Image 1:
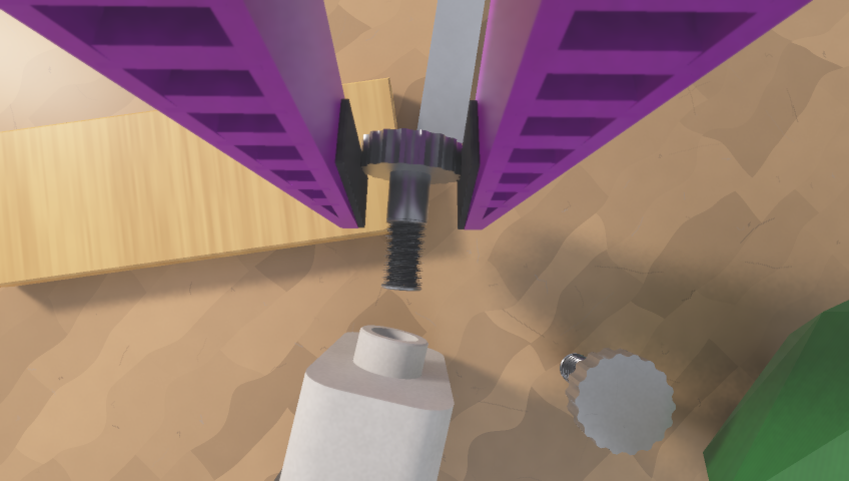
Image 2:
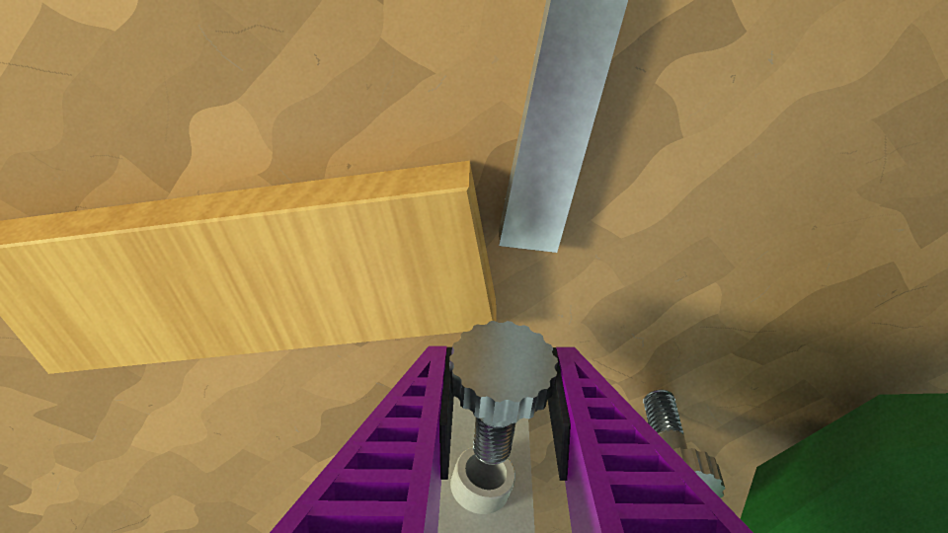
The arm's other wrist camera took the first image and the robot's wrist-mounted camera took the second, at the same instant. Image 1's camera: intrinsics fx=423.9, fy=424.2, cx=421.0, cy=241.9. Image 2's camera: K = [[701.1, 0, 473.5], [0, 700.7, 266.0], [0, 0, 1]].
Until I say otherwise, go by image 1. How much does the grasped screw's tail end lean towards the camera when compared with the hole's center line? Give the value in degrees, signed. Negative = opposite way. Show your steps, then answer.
If it were straight, the grasped screw would be seen about 86° from end-on
It's seen about 86° from end-on
Its tail end leans 86 - 86 = 0°
So: 0
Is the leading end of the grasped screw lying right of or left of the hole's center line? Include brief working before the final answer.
Tip at (401, 288), hole at (394, 334)
Gap along the axis ≈ 10.6 mm
Pushed straight in, it lands at (391, 333)
Its miss has a component of 3.9 px left
Scale that way ≈ 4.3 px/mm
Offset = 3.9 / 4.3 = 0.9 mm
So: left
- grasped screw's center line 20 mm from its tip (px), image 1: (408, 203)
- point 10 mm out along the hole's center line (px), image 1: (404, 292)
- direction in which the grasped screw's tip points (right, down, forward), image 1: [-0.08, 1.00, -0.04]
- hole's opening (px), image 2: (486, 470)
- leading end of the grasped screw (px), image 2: (491, 448)
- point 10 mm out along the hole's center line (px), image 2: (494, 449)
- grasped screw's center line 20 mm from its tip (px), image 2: (498, 399)
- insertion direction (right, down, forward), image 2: [-0.21, 0.74, 0.64]
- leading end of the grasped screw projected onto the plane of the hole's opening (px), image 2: (482, 472)
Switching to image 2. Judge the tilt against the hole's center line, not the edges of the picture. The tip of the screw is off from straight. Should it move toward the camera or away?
toward
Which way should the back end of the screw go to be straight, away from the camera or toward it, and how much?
Away from the camera, 3 degrees.
